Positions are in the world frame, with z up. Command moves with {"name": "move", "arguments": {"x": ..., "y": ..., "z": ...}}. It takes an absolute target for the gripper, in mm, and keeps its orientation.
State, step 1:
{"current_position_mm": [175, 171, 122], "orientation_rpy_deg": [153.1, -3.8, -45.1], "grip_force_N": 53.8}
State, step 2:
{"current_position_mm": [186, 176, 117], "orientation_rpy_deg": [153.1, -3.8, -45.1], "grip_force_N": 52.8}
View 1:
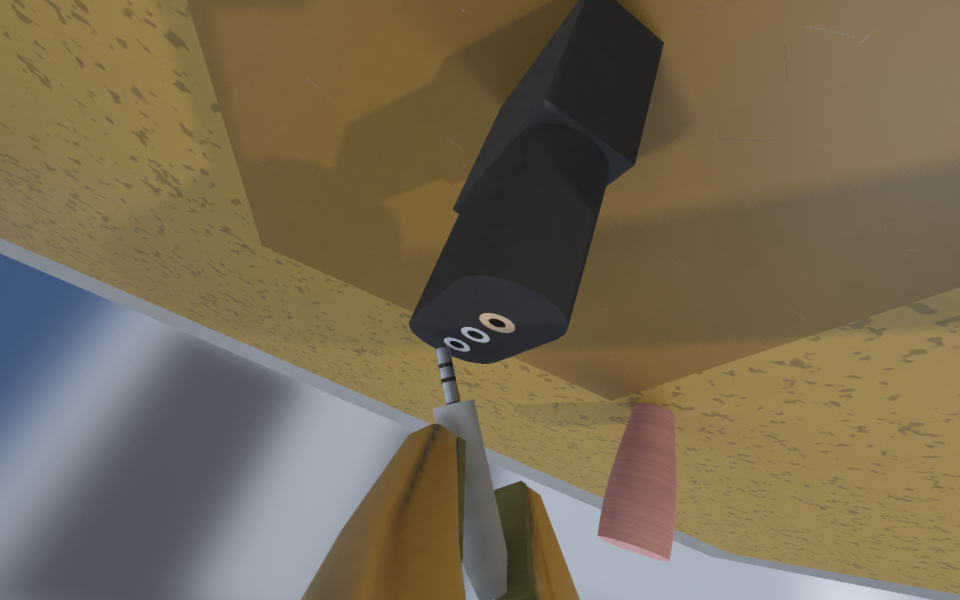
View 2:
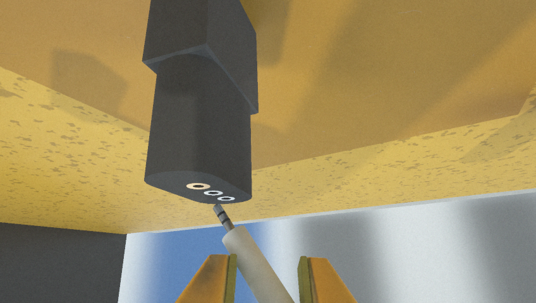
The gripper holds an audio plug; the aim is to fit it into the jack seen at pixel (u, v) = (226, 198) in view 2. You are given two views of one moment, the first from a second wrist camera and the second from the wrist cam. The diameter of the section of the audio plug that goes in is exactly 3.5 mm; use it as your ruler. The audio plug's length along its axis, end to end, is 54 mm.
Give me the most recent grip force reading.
52.8 N

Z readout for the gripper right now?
117 mm
